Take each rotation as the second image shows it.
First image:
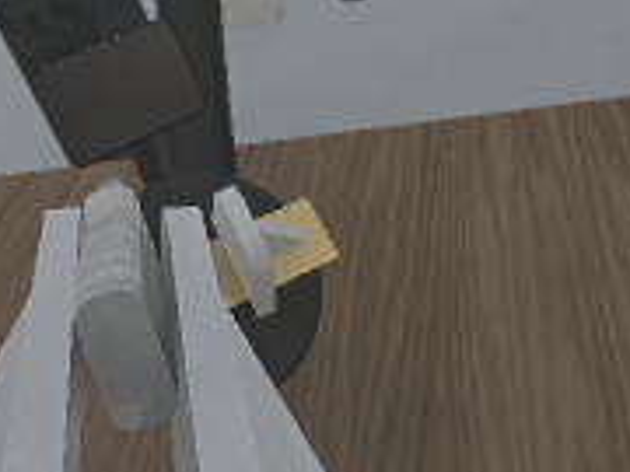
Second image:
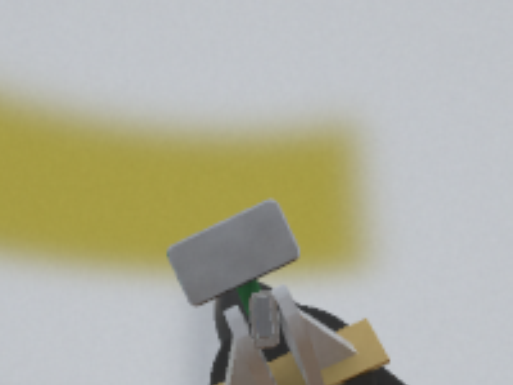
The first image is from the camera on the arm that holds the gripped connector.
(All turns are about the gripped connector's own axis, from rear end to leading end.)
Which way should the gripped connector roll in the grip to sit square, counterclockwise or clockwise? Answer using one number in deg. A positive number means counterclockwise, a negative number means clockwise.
19
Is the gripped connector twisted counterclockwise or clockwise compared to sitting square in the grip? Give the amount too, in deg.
19° clockwise
